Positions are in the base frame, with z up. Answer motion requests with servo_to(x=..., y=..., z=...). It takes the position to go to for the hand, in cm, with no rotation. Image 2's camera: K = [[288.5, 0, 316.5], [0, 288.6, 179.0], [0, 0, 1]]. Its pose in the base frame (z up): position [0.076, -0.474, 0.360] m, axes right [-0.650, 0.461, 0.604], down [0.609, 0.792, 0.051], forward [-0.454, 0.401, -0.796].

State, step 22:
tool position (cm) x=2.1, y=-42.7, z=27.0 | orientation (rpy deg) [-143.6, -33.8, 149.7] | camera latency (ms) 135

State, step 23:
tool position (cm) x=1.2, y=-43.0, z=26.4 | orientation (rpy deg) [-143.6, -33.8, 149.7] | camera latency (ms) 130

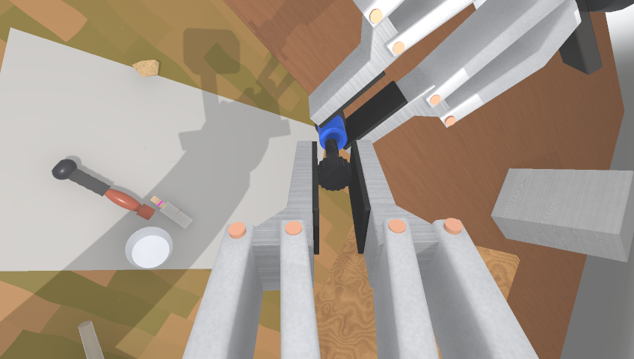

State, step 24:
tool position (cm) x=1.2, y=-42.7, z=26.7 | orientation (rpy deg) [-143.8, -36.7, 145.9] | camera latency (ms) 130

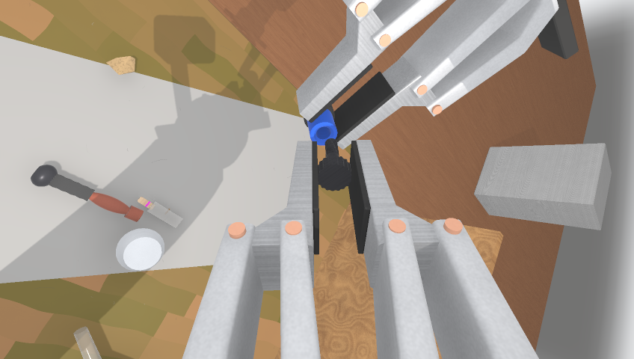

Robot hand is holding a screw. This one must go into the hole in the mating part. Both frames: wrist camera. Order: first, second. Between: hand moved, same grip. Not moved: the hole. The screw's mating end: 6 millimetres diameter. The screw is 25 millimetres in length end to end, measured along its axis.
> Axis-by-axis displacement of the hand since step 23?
x=0.0, y=0.3, z=0.3
